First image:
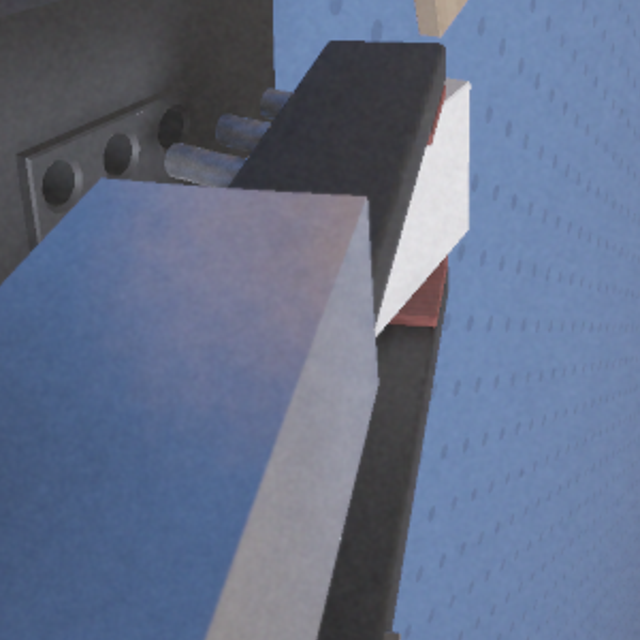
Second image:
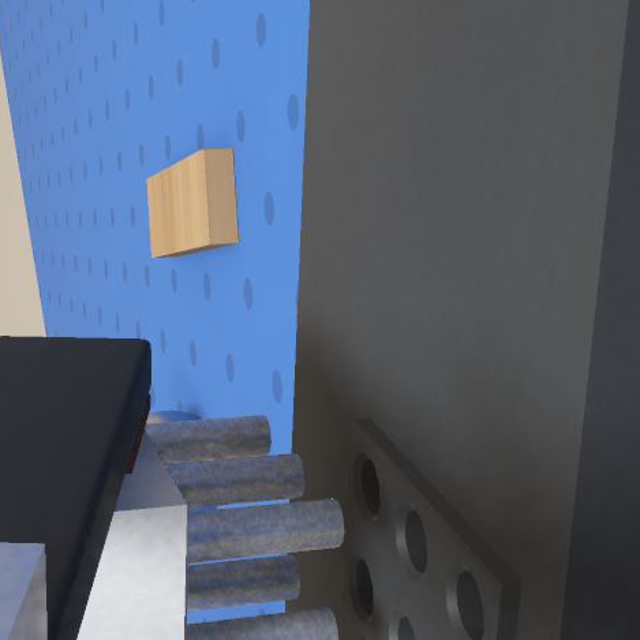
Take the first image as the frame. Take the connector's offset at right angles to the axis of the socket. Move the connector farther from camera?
No
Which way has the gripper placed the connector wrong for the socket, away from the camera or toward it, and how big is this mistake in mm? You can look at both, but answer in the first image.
Away from the camera, 14.2 mm.
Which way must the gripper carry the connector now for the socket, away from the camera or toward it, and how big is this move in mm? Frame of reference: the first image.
Toward the camera, 14.2 mm.
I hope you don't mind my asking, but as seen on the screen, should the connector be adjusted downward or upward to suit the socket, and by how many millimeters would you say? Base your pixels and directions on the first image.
Downward, 7.7 mm
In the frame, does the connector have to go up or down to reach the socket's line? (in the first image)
It has to go down in the frame.
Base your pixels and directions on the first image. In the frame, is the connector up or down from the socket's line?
It's up from the line in the frame.
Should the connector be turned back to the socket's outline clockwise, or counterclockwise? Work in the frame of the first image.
clockwise
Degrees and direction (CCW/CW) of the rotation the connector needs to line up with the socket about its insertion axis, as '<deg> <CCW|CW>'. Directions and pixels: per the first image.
3 CW
